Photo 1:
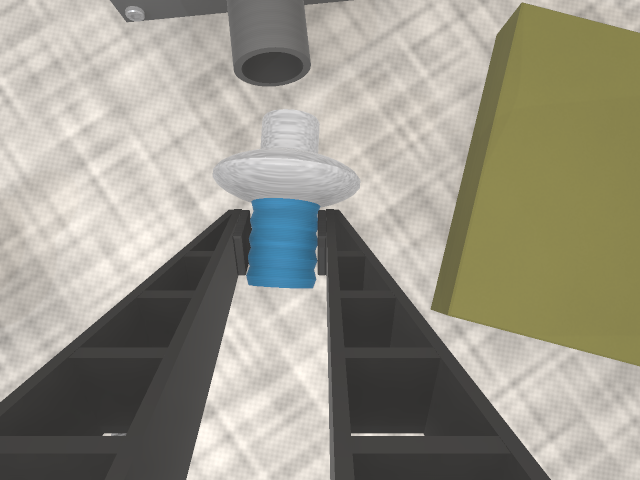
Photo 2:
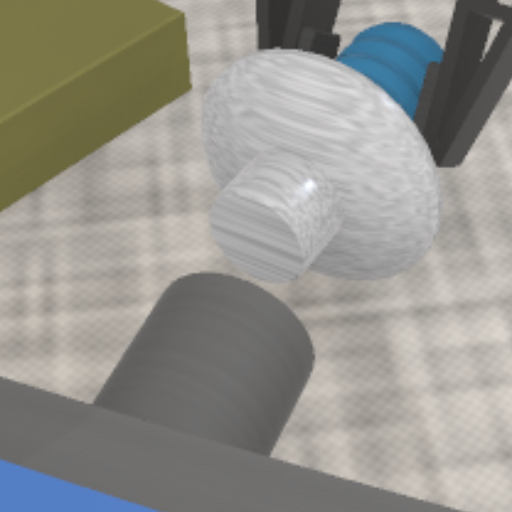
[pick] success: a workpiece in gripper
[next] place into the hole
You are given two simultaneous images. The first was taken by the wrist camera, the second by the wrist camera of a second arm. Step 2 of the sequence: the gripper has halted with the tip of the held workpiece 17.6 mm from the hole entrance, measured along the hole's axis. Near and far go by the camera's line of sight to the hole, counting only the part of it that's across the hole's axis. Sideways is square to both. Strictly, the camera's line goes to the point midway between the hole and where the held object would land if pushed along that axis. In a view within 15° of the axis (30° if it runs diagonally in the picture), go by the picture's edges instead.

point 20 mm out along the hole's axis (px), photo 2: (286, 246)
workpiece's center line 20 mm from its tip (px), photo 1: (287, 185)
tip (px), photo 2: (255, 240)
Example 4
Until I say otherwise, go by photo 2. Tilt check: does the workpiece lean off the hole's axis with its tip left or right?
left
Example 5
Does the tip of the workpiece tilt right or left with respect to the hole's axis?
left
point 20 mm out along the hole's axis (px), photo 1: (279, 131)
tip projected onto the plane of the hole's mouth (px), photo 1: (285, 64)
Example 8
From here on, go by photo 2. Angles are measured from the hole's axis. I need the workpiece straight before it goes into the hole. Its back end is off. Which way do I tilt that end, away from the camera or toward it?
Away from the camera.
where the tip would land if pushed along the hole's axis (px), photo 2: (208, 319)
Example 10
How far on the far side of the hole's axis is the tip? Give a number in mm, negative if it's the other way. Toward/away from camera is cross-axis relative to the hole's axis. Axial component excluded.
0
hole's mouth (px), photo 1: (272, 68)
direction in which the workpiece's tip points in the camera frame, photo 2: [-0.54, 0.60, -0.60]
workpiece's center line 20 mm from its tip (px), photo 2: (321, 164)
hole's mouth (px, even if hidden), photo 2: (235, 336)
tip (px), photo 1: (291, 120)
